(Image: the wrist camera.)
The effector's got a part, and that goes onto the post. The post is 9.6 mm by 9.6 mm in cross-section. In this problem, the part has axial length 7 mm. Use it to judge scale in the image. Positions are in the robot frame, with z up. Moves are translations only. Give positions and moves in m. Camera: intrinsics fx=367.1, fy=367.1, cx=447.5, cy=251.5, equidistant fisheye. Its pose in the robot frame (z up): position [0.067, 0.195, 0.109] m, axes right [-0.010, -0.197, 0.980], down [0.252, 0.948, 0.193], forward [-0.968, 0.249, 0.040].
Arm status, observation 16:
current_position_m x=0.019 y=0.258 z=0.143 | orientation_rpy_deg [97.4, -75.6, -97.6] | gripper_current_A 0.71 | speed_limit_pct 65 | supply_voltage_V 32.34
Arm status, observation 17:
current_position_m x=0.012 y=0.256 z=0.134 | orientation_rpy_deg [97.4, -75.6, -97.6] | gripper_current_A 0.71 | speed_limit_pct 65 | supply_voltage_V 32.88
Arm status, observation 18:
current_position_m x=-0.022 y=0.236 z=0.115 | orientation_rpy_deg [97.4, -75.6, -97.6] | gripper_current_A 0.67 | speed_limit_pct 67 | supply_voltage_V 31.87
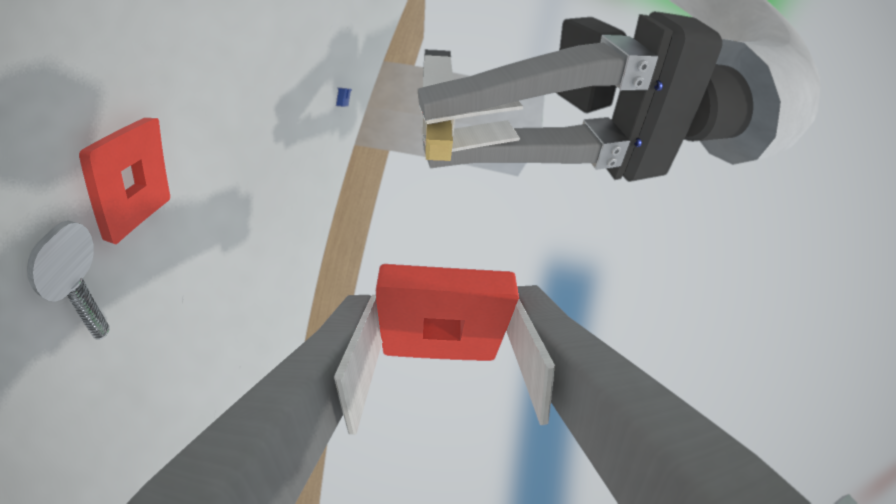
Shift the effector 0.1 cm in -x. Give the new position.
x=-0.023 y=0.236 z=0.115
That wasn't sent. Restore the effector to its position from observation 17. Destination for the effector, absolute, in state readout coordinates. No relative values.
x=0.012 y=0.256 z=0.134
